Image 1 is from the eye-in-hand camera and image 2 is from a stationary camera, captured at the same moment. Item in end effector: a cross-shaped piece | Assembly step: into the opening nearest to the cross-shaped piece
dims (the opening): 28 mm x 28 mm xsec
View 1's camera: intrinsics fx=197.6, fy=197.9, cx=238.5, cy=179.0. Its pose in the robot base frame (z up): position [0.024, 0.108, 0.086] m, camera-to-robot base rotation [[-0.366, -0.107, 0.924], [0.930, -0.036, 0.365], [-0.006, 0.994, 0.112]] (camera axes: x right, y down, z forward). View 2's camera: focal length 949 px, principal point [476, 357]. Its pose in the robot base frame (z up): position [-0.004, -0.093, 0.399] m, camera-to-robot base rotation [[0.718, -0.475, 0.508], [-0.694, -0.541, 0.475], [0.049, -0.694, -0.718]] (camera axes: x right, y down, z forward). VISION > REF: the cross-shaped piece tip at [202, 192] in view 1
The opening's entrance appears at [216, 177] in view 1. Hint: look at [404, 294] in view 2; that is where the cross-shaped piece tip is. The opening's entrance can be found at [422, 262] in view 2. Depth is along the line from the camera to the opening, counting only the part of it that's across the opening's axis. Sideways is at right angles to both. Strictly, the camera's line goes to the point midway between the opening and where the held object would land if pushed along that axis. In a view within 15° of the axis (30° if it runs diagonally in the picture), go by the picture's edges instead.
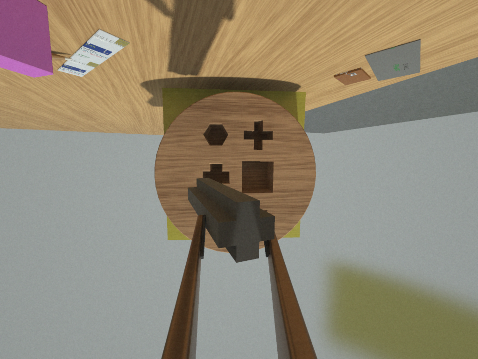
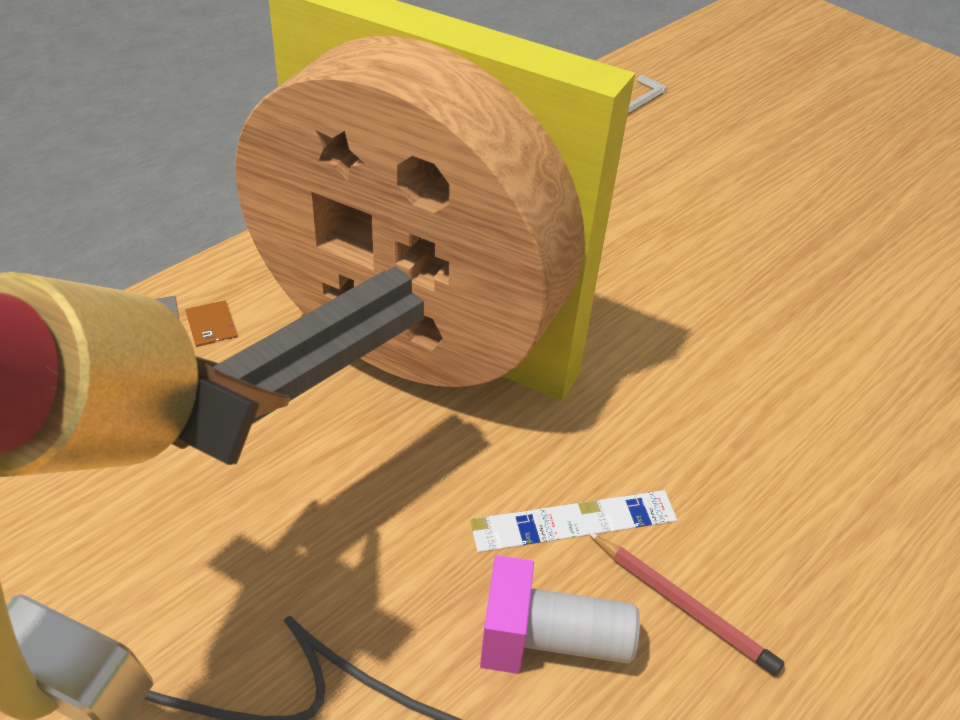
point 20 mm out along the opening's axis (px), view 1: [215, 179]
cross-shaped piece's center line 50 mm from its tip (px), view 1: [217, 205]
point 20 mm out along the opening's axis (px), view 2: [399, 287]
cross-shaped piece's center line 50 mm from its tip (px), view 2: [312, 348]
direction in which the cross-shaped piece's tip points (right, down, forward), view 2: [0.72, -0.48, 0.51]
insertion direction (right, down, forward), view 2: [0.47, -0.62, 0.63]
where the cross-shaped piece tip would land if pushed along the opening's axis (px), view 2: [441, 253]
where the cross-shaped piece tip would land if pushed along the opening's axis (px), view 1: [206, 187]

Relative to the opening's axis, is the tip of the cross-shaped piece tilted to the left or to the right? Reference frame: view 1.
left

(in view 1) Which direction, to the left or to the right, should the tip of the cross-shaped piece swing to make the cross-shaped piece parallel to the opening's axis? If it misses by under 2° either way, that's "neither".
right

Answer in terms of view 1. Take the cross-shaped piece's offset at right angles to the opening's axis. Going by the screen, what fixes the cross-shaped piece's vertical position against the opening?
Bring it higher

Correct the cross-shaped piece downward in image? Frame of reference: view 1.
No

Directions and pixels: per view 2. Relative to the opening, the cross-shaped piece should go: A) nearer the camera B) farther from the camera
B
